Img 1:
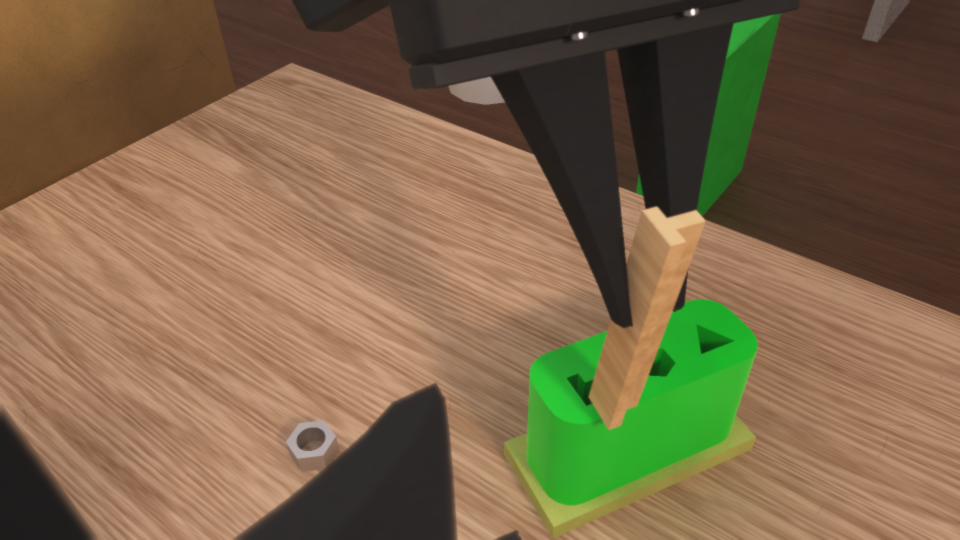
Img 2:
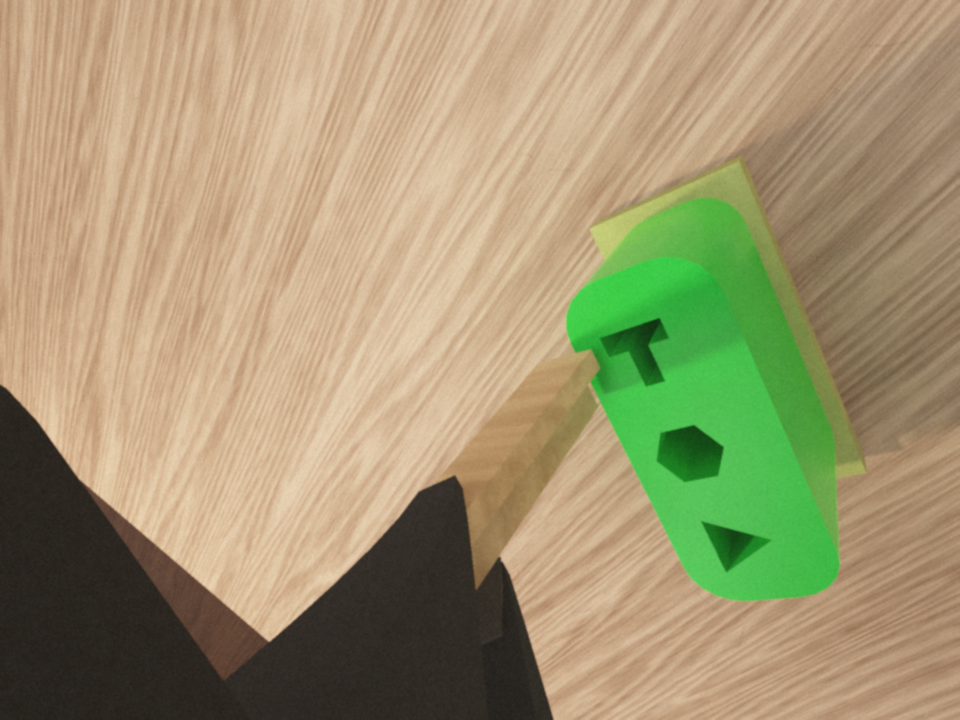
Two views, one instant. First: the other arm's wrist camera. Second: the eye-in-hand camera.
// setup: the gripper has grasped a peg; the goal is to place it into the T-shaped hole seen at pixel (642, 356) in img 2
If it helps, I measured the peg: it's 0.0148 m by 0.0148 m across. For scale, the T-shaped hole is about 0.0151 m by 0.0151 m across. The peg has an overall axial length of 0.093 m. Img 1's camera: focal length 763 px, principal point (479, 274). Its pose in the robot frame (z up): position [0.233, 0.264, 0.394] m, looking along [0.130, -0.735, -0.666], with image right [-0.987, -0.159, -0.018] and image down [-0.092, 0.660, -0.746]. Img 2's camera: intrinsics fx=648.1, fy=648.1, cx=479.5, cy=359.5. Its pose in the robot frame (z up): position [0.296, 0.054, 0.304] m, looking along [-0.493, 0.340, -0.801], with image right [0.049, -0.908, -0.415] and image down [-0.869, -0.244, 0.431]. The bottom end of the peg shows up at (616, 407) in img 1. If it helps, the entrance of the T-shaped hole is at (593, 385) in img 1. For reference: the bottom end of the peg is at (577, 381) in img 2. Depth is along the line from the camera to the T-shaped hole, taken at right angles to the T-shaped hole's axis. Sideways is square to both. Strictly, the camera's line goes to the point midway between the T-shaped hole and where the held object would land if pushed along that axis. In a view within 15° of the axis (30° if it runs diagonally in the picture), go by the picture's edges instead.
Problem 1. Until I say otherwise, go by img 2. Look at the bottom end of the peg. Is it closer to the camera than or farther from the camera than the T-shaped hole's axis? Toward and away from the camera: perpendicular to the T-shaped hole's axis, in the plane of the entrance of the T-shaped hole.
farther
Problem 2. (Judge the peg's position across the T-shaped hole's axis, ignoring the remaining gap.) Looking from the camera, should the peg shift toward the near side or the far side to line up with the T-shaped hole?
Near side
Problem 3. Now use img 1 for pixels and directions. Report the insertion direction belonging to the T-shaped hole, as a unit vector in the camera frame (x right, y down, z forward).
[0.02, 0.75, 0.67]
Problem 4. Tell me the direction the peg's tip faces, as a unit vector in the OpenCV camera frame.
[-0.06, 0.68, 0.73]
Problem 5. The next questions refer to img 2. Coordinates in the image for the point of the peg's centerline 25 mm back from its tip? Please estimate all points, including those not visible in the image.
(532, 442)
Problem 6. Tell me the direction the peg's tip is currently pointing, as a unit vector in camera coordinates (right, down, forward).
[0.49, -0.48, 0.72]
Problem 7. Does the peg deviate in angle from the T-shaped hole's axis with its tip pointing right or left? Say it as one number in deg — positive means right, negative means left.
2.9
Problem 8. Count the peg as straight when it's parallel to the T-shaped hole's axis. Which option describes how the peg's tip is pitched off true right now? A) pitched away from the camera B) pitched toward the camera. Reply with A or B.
B
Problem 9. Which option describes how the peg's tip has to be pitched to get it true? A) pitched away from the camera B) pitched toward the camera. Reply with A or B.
A
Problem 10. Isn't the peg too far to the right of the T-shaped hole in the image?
No
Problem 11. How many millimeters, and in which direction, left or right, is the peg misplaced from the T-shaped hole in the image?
10.0 mm, left
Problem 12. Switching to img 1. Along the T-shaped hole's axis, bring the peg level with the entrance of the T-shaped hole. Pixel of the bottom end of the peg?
(614, 414)
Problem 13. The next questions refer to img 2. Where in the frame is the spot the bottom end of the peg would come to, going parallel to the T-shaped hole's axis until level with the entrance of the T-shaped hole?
(583, 373)
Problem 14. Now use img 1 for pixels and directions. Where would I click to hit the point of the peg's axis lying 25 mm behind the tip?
(629, 366)
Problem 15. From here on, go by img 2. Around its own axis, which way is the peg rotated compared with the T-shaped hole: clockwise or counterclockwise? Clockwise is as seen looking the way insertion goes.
clockwise
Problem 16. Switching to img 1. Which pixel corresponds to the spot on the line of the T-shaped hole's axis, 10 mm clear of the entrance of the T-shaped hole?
(595, 367)
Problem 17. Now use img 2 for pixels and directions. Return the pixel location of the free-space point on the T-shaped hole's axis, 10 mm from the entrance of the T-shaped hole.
(632, 375)
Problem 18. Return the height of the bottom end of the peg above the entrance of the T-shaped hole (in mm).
4.3
